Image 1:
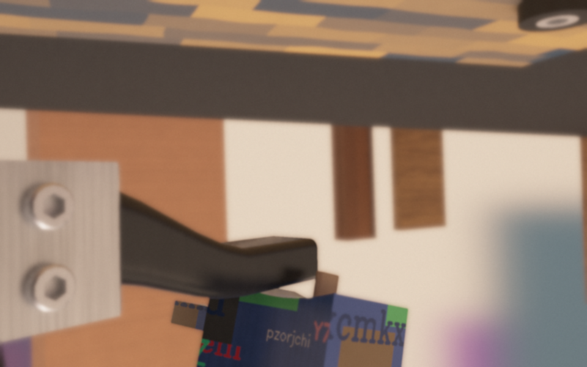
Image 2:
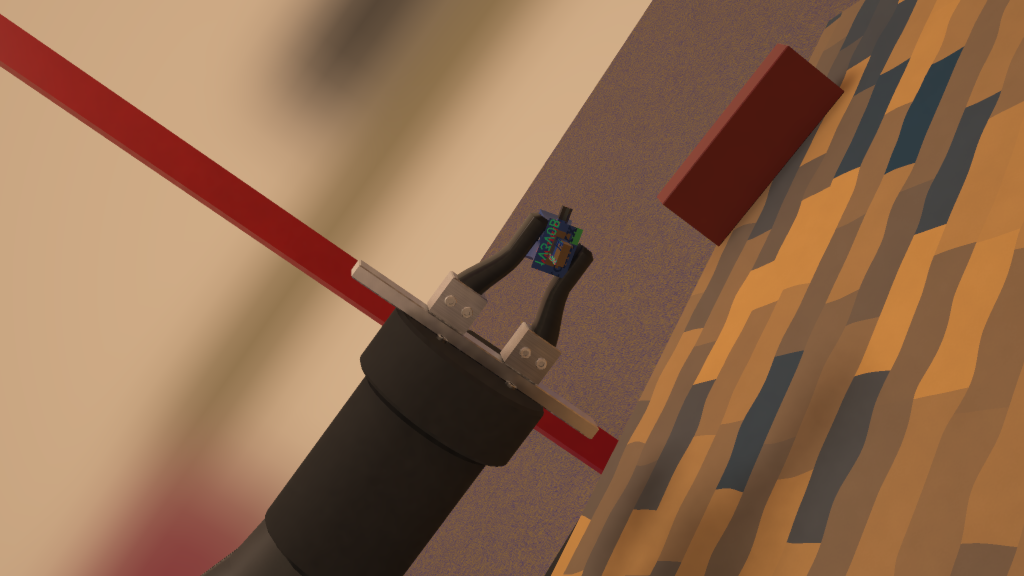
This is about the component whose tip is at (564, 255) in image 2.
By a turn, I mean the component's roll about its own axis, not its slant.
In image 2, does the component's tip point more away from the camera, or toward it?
Toward
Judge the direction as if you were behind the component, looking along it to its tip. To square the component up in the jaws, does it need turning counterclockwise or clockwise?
Counterclockwise
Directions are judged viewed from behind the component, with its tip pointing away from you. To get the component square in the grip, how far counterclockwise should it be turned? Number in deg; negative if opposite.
+16
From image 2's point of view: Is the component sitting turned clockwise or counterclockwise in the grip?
Counterclockwise
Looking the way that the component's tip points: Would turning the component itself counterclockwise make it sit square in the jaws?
Yes
